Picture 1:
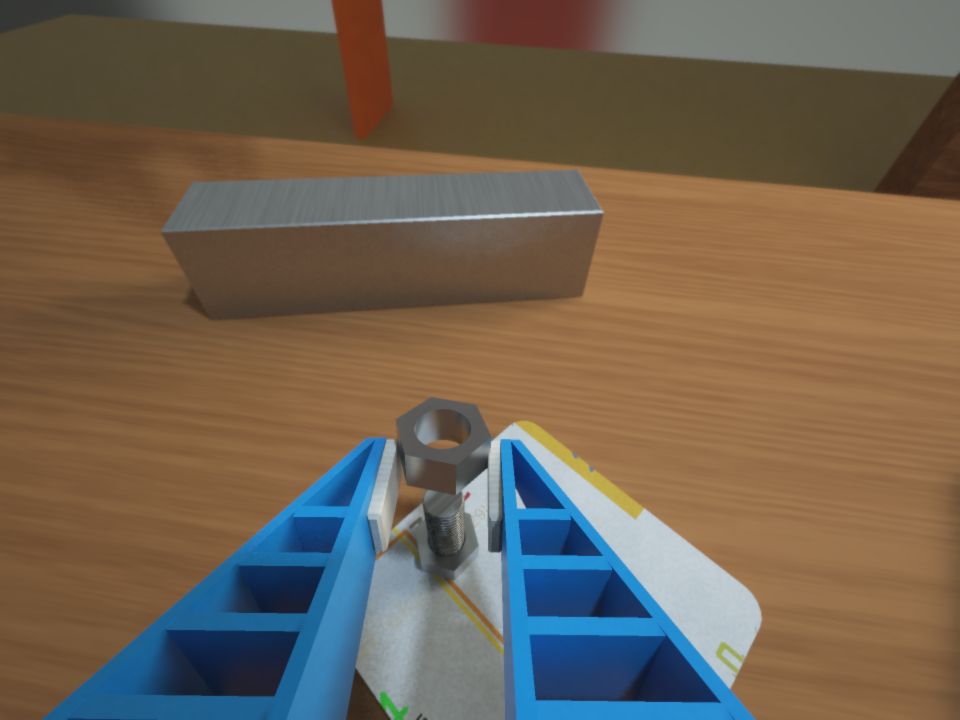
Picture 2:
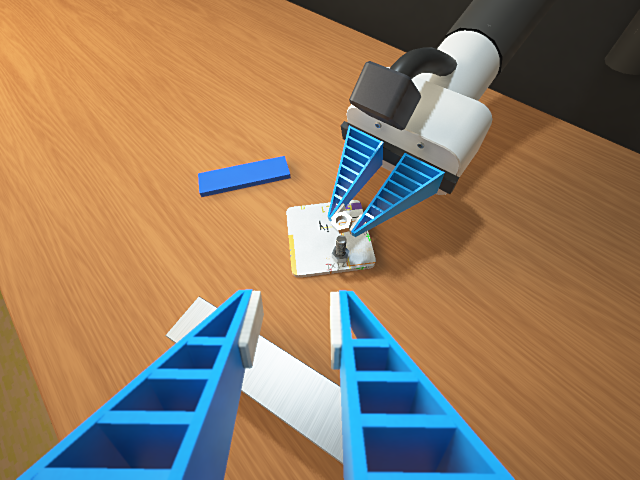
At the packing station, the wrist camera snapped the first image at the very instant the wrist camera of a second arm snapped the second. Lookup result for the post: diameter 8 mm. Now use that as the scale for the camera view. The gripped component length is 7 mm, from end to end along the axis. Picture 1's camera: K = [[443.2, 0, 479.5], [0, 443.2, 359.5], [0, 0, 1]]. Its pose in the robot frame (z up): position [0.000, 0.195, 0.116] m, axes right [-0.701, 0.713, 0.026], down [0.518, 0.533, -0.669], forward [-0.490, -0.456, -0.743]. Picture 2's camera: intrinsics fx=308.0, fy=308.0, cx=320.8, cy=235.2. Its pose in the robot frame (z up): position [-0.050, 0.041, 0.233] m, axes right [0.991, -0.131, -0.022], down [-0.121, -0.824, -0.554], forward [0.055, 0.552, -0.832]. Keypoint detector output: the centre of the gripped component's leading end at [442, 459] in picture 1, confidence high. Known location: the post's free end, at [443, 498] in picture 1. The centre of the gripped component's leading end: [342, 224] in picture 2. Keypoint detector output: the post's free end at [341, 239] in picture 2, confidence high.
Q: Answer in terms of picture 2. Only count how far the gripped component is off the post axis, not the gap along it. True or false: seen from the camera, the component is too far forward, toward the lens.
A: False
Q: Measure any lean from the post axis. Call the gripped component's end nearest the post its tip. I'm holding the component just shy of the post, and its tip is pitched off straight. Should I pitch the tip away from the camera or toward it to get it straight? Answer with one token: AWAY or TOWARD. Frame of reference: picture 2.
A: TOWARD
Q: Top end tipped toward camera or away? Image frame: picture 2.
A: toward
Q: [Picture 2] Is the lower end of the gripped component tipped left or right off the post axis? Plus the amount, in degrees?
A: 8 degrees right
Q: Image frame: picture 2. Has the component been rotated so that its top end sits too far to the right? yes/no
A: no
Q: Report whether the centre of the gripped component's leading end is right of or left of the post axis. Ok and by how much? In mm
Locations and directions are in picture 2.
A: 0.2 mm right
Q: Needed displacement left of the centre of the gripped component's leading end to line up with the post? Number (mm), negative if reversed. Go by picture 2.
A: +0.2
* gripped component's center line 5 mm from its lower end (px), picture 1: [442, 436]
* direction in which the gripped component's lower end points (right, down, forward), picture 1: [-0.05, 0.81, 0.58]
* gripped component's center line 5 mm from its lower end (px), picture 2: [341, 221]
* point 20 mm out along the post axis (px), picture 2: [342, 223]
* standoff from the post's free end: 16.9 mm
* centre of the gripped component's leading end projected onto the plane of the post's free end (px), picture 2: [341, 237]
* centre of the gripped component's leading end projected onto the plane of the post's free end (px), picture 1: [446, 504]
